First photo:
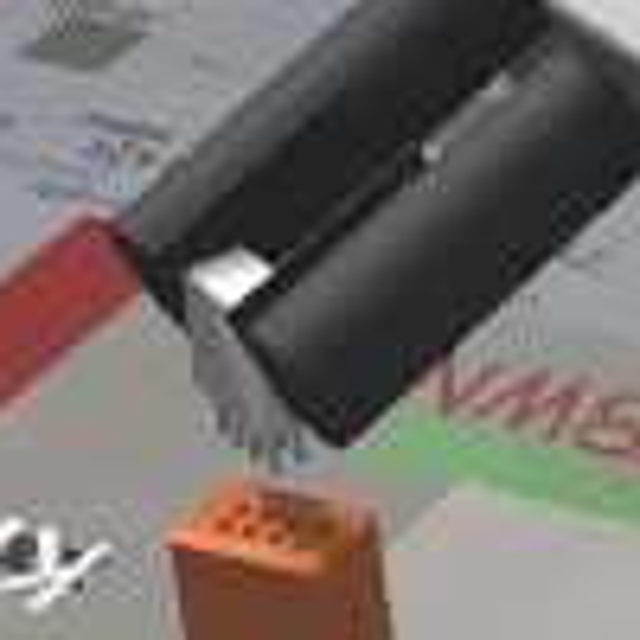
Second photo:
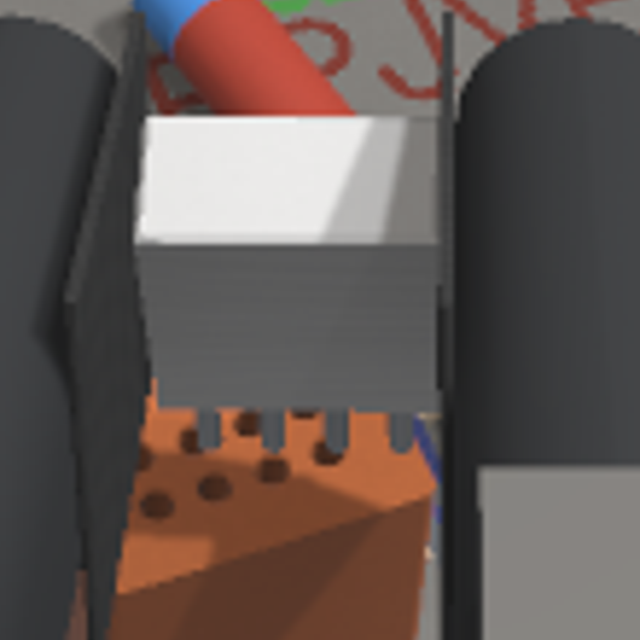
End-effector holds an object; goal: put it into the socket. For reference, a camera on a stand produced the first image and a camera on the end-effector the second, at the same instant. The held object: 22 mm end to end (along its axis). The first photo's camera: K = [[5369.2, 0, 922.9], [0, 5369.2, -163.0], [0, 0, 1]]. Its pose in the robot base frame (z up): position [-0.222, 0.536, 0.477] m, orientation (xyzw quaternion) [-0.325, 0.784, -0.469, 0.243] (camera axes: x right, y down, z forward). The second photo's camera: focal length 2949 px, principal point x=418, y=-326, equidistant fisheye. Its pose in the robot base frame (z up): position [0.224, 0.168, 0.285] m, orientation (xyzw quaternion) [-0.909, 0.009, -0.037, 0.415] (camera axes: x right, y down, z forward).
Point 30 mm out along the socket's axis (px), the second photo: x=239, y=120

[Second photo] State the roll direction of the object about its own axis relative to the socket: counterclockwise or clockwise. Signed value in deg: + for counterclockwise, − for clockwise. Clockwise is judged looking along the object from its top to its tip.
-24
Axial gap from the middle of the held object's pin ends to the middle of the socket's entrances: 7.8 mm
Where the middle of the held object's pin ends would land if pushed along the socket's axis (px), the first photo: x=270, y=503
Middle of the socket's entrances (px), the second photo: x=231, y=453
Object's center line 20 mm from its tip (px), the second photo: x=291, y=199
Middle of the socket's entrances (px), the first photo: x=272, y=526
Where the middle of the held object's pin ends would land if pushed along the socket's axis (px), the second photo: x=302, y=493
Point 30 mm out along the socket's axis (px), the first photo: x=237, y=301
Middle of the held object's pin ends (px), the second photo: x=306, y=416

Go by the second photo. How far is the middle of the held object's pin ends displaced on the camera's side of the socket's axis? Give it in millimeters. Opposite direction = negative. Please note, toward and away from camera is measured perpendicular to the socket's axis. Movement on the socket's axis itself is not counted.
2.6

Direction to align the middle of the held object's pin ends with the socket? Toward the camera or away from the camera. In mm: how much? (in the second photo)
Away, 2.6 mm
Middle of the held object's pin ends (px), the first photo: x=262, y=445

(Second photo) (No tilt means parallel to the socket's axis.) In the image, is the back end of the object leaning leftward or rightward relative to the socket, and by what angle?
Leftward, 4°
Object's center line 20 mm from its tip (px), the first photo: x=250, y=299

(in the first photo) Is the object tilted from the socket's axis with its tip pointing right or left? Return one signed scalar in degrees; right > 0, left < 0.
-3

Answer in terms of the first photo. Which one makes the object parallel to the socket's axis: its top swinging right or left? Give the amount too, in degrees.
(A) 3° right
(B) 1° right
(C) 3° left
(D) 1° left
C
